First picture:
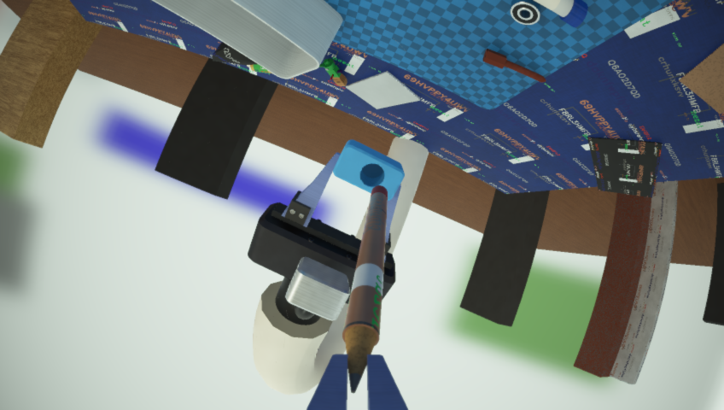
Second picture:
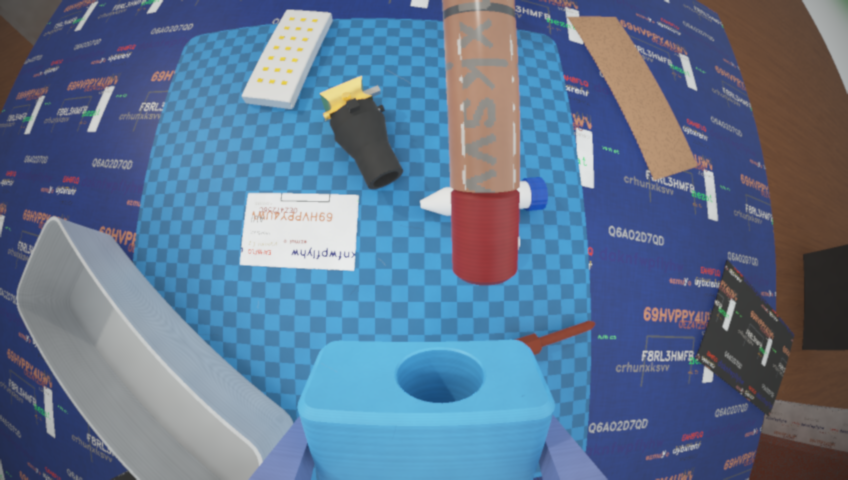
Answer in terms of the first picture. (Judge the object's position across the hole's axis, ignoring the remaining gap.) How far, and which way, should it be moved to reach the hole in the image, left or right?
4.9 mm left
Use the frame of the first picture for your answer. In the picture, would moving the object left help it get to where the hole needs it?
Yes
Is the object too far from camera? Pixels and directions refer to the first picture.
Yes
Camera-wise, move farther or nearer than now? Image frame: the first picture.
Nearer
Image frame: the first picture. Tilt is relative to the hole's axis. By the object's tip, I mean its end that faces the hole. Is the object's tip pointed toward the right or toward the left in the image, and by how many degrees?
Toward the right, 3°
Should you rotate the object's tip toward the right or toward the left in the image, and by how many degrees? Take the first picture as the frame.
Toward the left, 3°
